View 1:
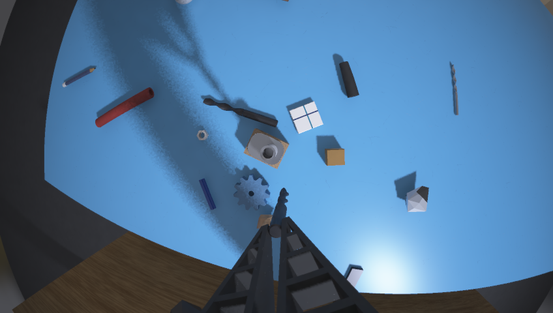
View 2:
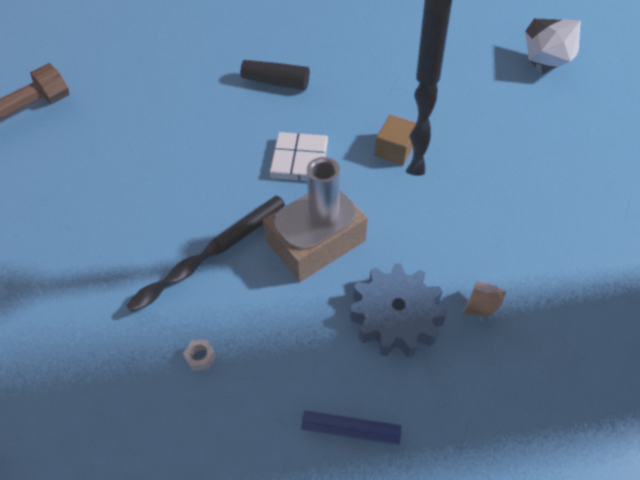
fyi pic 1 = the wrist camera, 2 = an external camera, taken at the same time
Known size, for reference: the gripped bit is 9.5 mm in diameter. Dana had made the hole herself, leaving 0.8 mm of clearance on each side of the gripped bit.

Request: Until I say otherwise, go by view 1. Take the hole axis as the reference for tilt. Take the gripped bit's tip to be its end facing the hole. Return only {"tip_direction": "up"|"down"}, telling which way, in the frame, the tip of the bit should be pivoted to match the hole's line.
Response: {"tip_direction": "up"}
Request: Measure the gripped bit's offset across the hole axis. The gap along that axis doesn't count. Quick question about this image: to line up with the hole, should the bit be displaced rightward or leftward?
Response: It should be displaced leftward.
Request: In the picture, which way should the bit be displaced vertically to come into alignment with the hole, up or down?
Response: Up
